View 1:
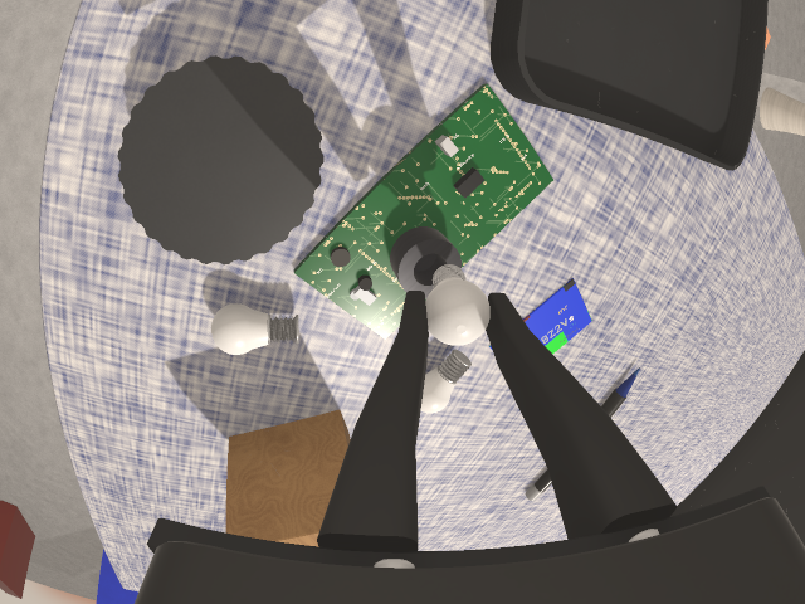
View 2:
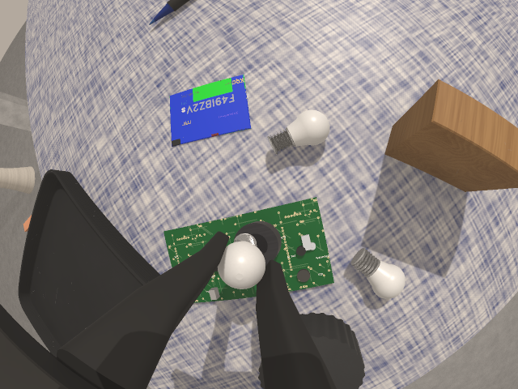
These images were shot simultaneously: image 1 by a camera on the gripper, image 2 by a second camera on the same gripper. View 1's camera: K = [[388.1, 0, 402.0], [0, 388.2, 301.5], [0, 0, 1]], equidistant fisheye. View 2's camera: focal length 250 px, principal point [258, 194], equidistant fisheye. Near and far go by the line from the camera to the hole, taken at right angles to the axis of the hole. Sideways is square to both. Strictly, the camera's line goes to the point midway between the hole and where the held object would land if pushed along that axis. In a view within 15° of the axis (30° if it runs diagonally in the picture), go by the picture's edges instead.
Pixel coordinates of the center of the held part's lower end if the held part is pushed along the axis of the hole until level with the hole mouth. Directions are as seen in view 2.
[249, 241]
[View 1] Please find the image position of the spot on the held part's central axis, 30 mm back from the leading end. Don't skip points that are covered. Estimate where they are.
[459, 321]
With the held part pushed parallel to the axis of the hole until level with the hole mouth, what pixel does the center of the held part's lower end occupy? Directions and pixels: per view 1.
[441, 269]
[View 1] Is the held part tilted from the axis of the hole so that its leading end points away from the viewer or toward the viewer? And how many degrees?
away, 13 degrees
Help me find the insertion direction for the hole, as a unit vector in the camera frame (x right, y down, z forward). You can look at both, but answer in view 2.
[0.21, 0.03, 0.98]
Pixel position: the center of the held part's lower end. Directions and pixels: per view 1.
[448, 279]
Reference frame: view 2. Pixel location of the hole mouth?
[255, 245]
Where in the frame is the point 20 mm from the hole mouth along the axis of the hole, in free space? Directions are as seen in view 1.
[450, 297]
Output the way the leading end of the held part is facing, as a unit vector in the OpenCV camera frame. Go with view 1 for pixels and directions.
[0.01, -0.46, 0.89]
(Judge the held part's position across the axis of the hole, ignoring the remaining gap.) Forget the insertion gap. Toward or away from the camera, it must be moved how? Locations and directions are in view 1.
Toward the camera
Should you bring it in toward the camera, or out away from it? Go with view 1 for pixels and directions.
In toward the camera
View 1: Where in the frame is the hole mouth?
[430, 270]
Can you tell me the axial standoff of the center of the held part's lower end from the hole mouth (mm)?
7.8 mm
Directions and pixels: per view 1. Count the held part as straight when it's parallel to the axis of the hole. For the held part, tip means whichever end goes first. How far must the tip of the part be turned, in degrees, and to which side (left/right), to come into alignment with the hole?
10 degrees, left
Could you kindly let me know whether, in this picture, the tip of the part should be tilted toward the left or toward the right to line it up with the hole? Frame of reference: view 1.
The tip should be tilted toward the left.
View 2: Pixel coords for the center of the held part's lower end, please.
[245, 243]
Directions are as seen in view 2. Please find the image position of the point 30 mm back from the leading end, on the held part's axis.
[240, 271]
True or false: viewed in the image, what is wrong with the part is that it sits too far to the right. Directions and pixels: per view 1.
True
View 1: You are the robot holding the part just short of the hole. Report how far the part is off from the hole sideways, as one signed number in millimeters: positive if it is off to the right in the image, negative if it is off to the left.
+3.3 mm
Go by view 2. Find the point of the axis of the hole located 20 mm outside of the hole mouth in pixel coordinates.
[245, 253]
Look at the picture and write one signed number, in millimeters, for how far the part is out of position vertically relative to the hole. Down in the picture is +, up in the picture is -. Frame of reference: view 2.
-2.2 mm
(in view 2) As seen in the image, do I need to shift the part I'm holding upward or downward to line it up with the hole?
downward
